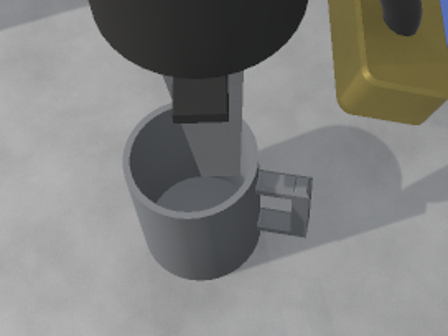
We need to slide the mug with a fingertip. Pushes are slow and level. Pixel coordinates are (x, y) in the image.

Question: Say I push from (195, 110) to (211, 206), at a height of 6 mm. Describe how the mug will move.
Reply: It slides along with almost no turn.
